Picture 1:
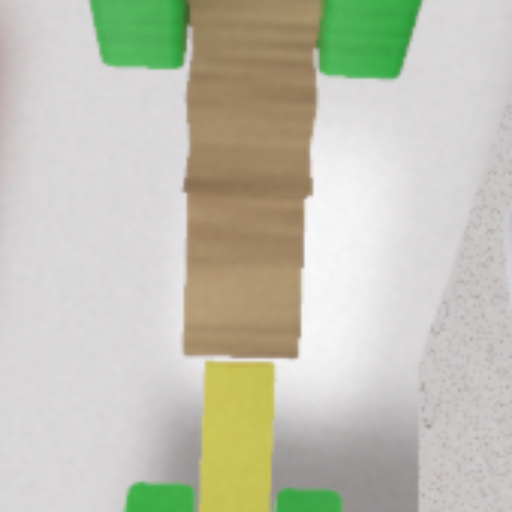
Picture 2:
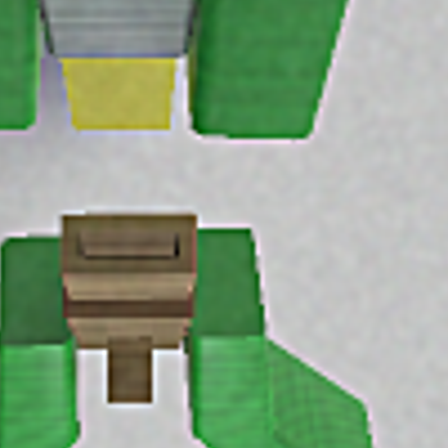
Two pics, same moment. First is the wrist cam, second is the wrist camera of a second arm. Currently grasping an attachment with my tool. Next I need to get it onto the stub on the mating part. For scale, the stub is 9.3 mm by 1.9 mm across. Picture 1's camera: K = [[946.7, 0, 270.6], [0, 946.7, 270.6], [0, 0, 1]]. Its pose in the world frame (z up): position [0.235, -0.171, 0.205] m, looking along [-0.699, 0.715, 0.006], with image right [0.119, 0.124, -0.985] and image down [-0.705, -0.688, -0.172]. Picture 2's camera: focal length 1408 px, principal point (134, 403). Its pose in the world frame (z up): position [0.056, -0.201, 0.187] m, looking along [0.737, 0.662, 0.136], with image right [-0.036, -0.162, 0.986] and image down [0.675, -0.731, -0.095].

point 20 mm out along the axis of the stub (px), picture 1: (245, 210)
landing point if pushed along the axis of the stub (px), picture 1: (239, 379)

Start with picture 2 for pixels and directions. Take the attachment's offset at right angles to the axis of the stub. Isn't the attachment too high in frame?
No

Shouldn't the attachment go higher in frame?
Yes
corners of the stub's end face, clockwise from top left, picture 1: (204, 359), (273, 361), (275, 364), (205, 362)
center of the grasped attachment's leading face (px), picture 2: (128, 244)
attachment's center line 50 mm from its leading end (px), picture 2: (129, 302)

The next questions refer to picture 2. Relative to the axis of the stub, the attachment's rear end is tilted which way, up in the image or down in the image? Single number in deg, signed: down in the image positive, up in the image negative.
0

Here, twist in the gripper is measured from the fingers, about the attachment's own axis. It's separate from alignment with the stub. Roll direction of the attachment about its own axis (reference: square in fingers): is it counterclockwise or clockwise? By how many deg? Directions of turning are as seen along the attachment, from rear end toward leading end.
counterclockwise, 2°
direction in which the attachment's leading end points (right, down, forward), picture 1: [-0.04, 1.00, 0.09]
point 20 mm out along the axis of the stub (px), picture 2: (123, 165)

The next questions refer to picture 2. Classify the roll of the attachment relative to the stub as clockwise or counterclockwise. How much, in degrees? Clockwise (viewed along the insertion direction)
0°
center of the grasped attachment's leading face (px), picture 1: (240, 353)
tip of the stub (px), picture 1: (239, 362)
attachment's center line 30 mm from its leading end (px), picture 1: (249, 100)
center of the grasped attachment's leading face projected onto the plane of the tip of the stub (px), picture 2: (128, 239)
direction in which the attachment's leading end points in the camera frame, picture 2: [0.00, -0.04, -1.00]
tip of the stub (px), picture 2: (121, 121)
